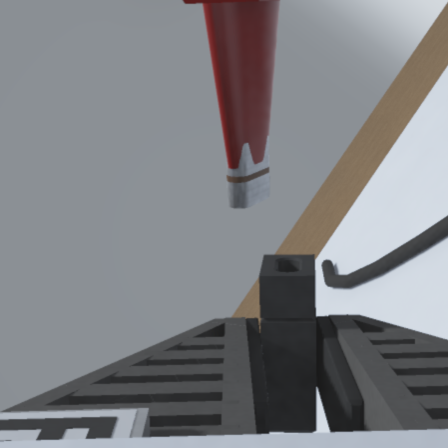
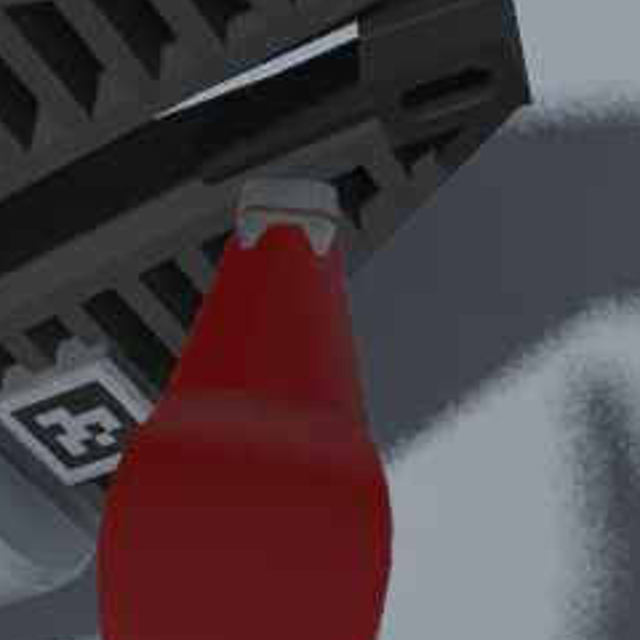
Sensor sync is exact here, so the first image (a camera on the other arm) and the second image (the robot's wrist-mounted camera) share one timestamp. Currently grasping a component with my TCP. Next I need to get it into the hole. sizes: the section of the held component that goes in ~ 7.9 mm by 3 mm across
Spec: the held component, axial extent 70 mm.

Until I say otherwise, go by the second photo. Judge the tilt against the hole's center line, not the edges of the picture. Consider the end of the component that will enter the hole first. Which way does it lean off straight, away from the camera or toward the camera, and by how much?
Toward the camera, 2°

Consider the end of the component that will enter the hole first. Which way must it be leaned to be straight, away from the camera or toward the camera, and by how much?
Away from the camera, 2°

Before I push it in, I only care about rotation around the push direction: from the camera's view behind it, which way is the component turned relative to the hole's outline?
Clockwise

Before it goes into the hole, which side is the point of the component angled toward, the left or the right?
It's angled toward the right.

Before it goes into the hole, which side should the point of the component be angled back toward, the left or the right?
It should be angled back toward the left.

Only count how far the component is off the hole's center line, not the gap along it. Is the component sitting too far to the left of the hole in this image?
Yes

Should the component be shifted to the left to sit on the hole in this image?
No
